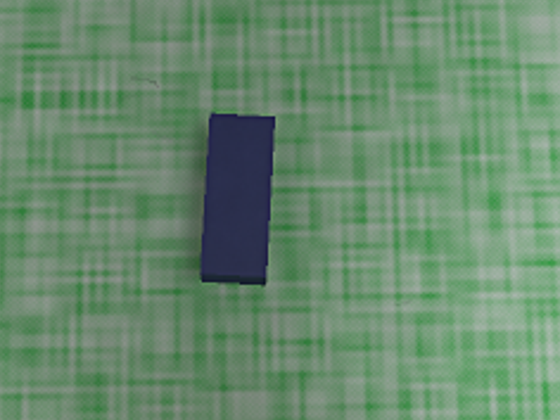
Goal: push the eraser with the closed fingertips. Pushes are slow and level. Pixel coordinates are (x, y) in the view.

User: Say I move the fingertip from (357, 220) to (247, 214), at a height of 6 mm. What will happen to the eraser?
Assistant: It slides, and turns clockwise by about 30° (seen from above).

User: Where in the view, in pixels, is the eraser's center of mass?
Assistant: (238, 200)

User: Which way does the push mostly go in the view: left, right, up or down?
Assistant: left
